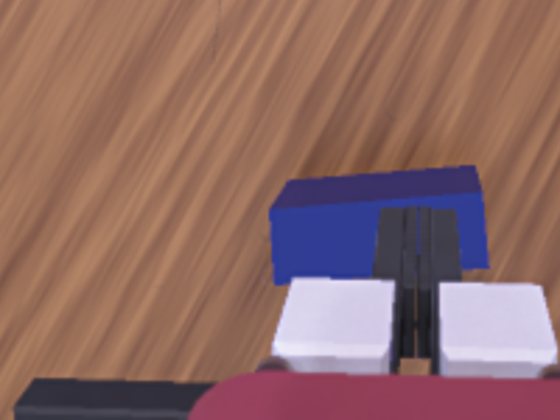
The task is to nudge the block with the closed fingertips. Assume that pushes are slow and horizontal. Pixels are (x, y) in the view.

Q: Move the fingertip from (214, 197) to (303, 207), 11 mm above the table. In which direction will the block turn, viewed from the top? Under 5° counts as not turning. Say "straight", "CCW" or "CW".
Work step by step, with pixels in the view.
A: In the view, it goes mostly right.
The center of mass is at (381, 220). Projected to the push's height, it's at (382, 215).
The push's line passes through the center of mass.
Pushing right, through the center of mass, slides it with almost no turn.
Answer: straight
